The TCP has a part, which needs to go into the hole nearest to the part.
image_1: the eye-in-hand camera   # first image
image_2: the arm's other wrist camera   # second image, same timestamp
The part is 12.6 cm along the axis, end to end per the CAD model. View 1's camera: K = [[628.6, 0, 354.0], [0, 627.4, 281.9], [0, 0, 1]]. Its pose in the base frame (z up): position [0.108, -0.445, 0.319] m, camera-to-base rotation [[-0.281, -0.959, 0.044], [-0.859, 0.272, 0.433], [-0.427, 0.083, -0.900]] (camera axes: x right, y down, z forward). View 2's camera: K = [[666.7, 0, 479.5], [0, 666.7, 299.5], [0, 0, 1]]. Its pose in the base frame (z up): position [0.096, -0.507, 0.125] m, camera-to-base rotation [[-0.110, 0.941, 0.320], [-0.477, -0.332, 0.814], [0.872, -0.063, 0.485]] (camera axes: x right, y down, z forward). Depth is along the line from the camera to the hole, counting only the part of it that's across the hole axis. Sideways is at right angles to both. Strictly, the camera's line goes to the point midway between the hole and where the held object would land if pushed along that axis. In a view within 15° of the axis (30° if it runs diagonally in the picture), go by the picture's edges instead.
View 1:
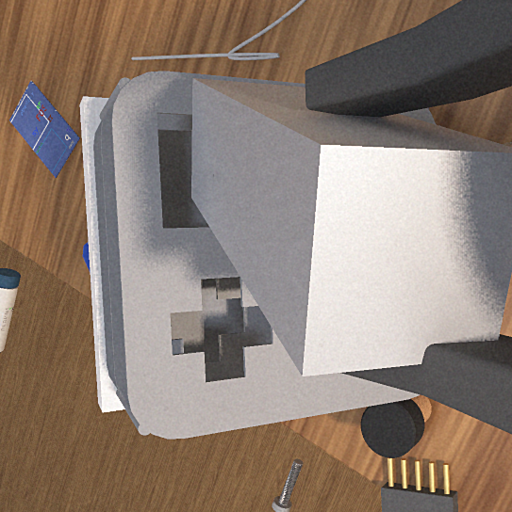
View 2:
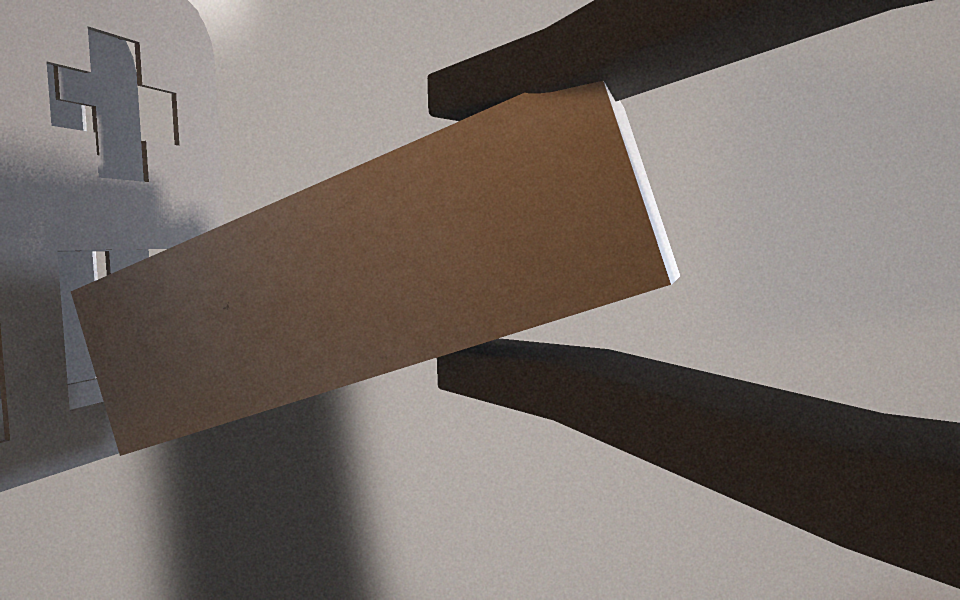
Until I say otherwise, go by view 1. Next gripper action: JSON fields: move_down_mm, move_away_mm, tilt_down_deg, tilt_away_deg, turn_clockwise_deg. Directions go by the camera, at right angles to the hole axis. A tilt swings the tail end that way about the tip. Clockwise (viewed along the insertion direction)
{"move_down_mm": 5.1, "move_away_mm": -9.9, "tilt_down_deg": -14, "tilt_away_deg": 12, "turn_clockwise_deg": 0}
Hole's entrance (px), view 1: x=216, y=171
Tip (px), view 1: x=250, y=142
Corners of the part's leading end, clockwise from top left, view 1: x=192, y=78, x=308, y=87, x=300, y=198, x=191, y=197
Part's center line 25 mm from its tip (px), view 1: x=268, y=155
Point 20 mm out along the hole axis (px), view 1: x=232, y=165
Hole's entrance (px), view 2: x=134, y=322
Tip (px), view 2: x=161, y=360
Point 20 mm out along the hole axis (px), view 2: x=188, y=324
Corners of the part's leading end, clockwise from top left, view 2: x=70, y=291, x=194, y=283, x=235, y=415, x=119, y=456
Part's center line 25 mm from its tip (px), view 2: x=237, y=332
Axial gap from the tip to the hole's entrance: 17.9 mm
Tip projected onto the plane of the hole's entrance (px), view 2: x=113, y=357
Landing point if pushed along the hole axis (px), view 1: x=234, y=149
